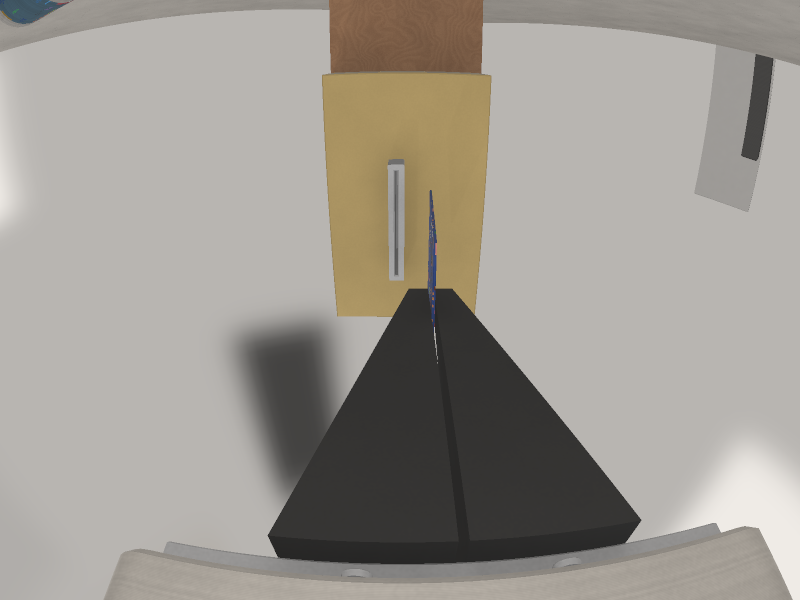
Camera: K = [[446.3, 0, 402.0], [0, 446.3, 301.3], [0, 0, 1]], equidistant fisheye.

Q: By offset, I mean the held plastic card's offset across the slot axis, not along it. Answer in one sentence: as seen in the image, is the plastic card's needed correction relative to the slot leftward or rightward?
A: Its needed correction is leftward.
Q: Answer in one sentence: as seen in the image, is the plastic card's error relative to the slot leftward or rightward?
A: Its error is rightward.
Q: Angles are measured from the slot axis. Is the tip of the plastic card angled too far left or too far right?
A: Too far right
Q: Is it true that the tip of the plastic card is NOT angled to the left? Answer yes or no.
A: yes
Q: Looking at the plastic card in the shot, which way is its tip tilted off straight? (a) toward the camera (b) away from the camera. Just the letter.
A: b
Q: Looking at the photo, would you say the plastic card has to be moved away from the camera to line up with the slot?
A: No
